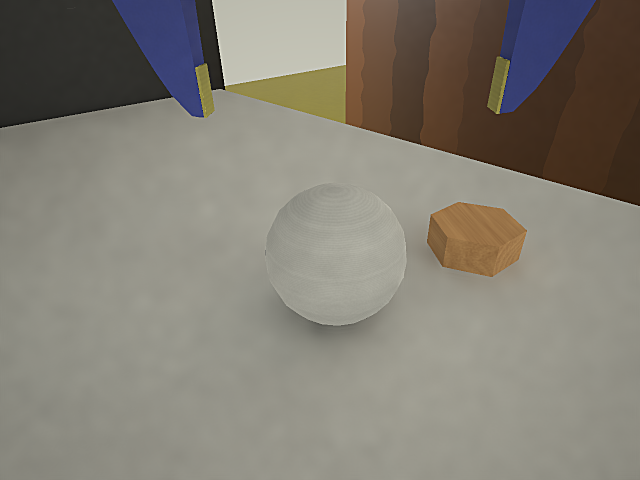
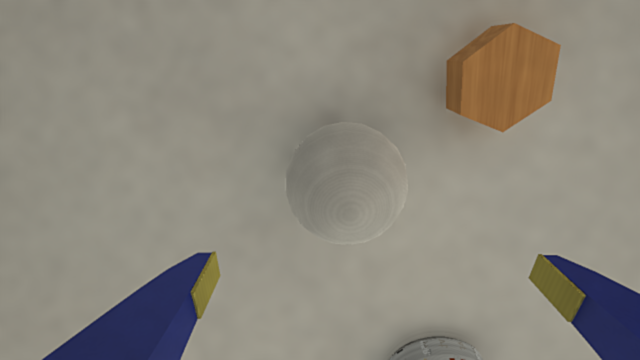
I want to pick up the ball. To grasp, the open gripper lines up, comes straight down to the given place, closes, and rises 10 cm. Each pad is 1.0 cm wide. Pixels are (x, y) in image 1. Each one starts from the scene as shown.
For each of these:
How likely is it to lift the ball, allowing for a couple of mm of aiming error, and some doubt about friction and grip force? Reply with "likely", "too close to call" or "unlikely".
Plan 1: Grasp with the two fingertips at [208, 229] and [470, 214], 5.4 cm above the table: unlikely
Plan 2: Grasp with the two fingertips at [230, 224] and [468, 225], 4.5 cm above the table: too close to call
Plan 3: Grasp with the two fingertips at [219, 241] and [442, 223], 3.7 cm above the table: likely
